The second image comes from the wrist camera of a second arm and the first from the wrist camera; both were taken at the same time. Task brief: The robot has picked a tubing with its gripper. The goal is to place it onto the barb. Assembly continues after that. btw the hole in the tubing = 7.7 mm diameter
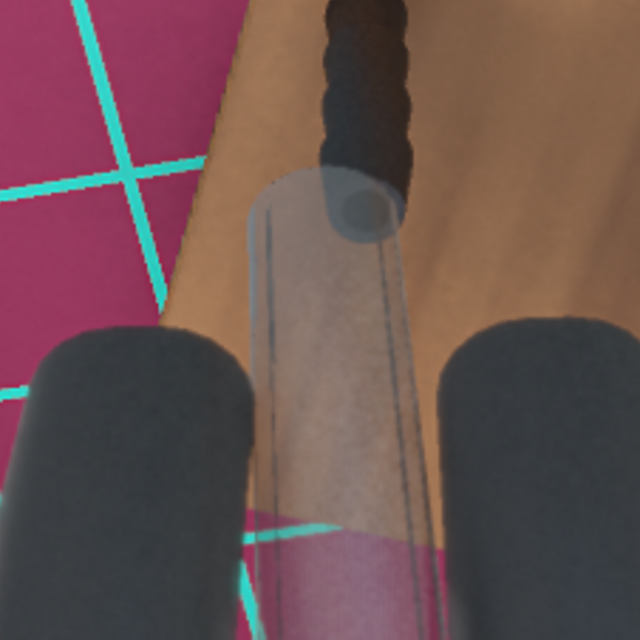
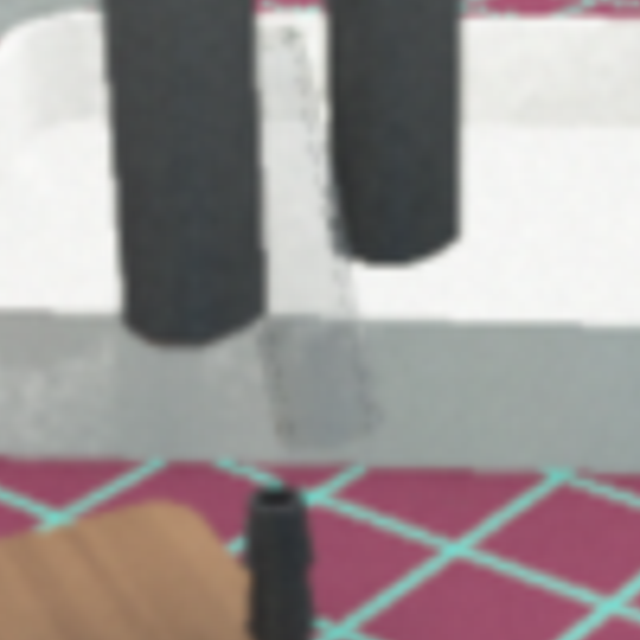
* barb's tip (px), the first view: (366, 211)
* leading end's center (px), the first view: (322, 218)
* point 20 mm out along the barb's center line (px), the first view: (366, 395)
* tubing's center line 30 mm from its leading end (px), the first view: (349, 615)
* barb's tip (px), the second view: (275, 497)
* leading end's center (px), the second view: (330, 430)
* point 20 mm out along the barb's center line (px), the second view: (268, 310)
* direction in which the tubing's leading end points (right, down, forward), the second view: [0.17, 0.95, 0.27]
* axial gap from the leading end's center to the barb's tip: 8 mm
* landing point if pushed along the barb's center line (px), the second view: (332, 505)
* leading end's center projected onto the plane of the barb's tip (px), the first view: (324, 152)
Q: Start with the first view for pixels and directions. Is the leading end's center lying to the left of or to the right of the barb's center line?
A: left
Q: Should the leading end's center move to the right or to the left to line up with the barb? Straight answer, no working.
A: right
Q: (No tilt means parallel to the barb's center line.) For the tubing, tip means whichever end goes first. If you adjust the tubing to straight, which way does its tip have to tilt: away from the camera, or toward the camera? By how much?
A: Away from the camera, 10 degrees
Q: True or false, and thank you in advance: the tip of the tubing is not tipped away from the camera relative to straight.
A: True
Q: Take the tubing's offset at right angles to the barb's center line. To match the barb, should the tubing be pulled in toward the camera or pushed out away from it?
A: Pushed out
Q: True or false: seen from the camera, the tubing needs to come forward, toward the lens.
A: False
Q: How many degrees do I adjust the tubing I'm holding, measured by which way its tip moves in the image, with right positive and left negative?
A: 4°
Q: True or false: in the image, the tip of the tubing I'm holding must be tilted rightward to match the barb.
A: True
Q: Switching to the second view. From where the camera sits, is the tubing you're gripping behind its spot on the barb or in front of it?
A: In front
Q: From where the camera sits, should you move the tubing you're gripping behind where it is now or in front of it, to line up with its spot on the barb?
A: Behind
